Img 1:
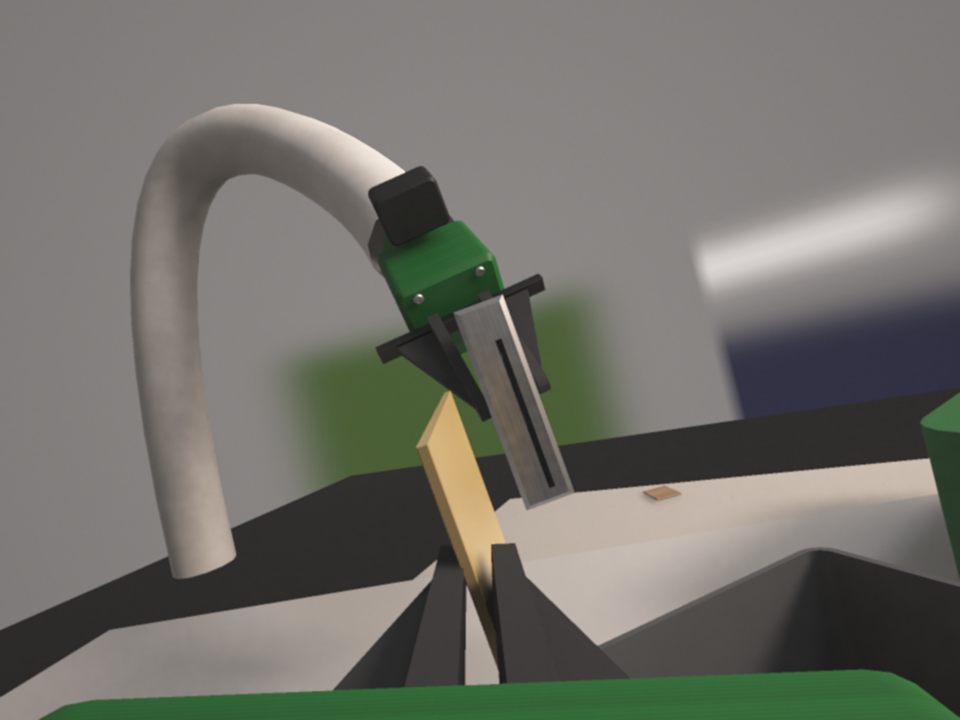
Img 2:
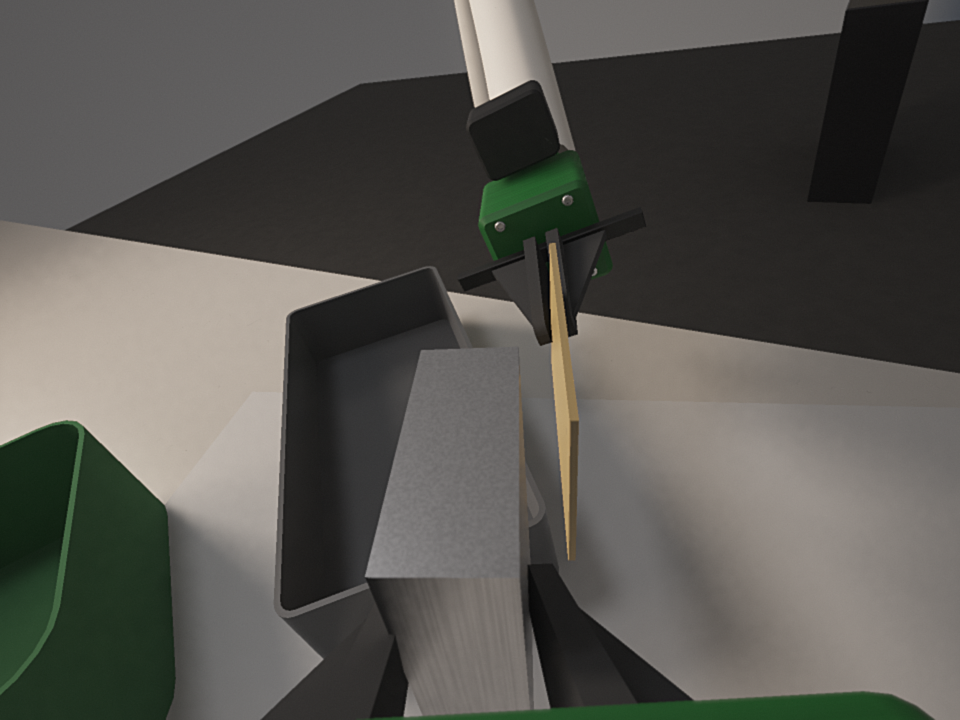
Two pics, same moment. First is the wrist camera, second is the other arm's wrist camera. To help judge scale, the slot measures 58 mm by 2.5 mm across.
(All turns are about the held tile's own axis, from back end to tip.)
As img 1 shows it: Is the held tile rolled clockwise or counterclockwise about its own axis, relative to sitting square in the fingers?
Counterclockwise

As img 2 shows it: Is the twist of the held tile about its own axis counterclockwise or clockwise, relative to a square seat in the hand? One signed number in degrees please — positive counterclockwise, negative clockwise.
-18

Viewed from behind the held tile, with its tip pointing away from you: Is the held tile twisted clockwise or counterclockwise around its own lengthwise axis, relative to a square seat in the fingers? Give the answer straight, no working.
Counterclockwise

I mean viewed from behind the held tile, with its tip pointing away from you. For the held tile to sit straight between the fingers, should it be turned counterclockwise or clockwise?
Clockwise
